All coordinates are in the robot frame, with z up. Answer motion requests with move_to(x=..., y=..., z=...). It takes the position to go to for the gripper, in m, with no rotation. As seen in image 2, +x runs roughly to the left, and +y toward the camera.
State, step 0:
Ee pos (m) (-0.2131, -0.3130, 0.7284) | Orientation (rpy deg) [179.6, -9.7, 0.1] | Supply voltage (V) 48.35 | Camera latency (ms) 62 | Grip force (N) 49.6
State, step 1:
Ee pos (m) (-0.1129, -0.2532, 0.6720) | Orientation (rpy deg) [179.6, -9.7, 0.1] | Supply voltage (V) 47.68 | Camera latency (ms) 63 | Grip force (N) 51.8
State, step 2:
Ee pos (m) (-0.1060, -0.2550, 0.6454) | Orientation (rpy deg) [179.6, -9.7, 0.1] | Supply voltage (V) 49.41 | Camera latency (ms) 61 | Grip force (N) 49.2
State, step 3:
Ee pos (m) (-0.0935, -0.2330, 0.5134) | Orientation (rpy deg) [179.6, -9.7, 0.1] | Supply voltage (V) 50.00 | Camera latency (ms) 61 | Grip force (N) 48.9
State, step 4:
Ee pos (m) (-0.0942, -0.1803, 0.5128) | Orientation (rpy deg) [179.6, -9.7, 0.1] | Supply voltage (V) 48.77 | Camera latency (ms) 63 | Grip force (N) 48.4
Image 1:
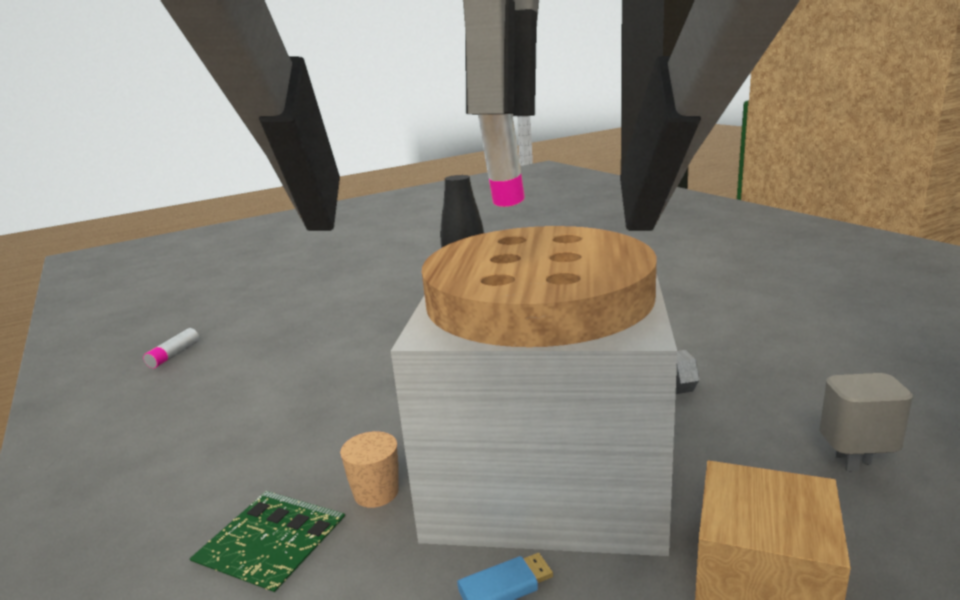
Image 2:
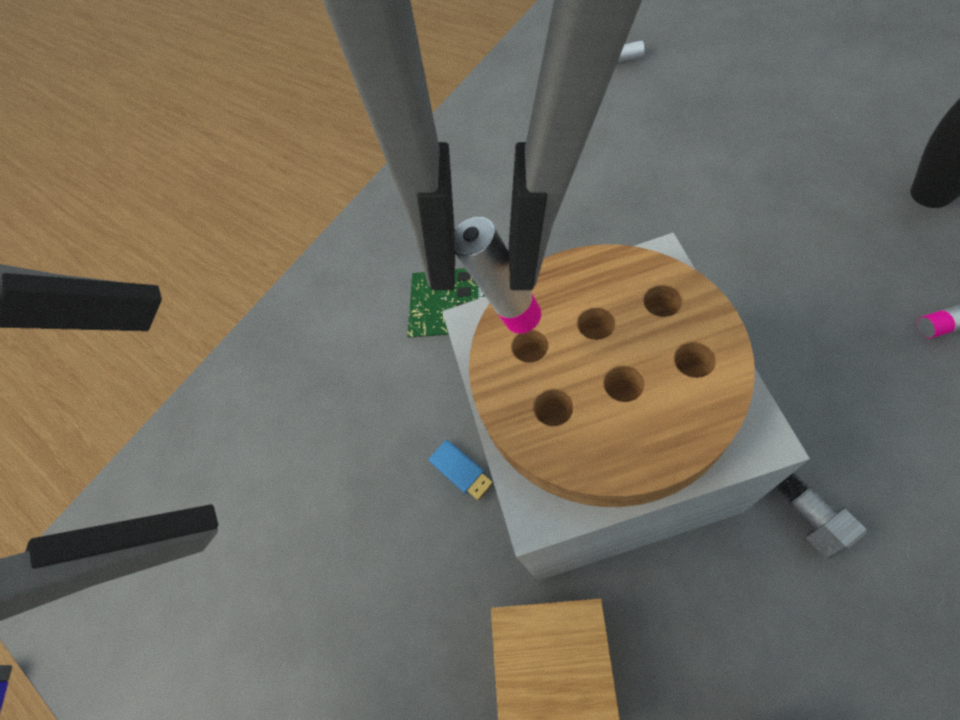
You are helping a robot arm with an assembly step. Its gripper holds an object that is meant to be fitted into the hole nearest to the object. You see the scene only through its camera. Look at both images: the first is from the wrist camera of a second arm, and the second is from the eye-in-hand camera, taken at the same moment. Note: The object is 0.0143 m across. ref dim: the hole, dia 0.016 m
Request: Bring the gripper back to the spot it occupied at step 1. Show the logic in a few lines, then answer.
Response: Now at (-0.0942, -0.1803, 0.5128)
Move by (-0.0187, -0.0729, 0.1592)
x: -0.0942 - 0.0187 = -0.1129
y: -0.1803 - 0.0729 = -0.2532
z: 0.5128 + 0.1592 = 0.6720
So: move_to(x=-0.1129, y=-0.2532, z=0.6720)
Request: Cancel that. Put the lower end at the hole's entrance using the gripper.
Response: move_to(x=-0.0934, y=-0.1881, z=0.4749)
